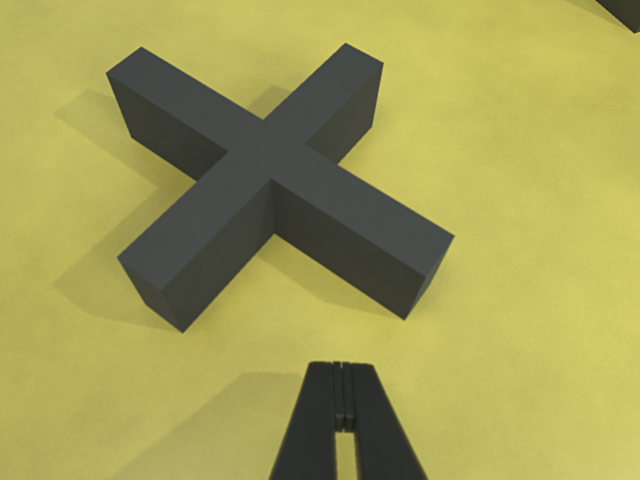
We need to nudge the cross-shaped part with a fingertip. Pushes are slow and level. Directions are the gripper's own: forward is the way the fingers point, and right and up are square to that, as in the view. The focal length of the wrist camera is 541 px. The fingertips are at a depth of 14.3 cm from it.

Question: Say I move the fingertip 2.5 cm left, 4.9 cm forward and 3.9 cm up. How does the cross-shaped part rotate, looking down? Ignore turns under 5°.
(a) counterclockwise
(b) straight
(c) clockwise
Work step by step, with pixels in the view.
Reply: The push goes from (340, 368) to (266, 173).
In the view, it goes mostly up.
The center of mass is at (268, 179). Projected to the push's height, it's at (268, 171).
The push's line passes through the center of mass.
Pushing up, through the center of mass, slides it with almost no turn.
Answer: b

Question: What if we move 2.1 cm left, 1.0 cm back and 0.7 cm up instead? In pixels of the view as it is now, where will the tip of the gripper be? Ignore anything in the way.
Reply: (258, 365)

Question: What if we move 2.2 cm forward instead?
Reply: (337, 326)

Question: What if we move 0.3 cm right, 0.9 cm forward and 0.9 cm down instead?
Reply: (347, 375)
